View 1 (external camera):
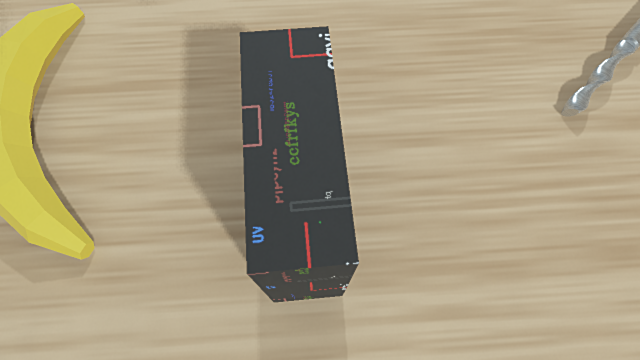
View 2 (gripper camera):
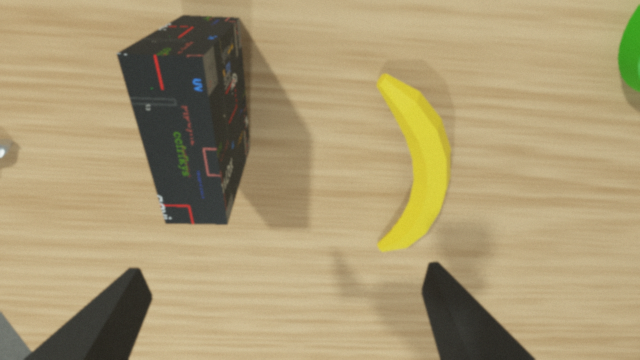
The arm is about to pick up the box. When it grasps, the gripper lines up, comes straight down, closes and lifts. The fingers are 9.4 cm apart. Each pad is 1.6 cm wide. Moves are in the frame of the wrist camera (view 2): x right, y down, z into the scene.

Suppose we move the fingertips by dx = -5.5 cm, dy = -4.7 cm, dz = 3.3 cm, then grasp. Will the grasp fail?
Yes

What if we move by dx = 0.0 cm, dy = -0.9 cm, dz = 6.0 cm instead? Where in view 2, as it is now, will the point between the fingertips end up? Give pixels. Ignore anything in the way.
[298, 227]

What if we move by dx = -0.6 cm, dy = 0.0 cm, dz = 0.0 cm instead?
[269, 278]

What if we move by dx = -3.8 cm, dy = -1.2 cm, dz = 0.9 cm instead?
[184, 237]

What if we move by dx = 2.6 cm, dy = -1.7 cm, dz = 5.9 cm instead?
[349, 212]
